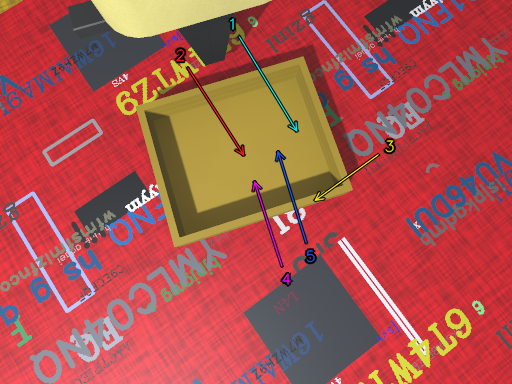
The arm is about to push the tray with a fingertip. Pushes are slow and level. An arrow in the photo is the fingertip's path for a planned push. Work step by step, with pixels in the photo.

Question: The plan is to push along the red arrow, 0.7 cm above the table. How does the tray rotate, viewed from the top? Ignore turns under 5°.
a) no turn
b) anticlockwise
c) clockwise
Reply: Center of mass: (242, 153)
Path: (187, 67) to (243, 154)
The line of the push goes through the center of mass.
That leaves almost no lever to turn it.
Answer: a
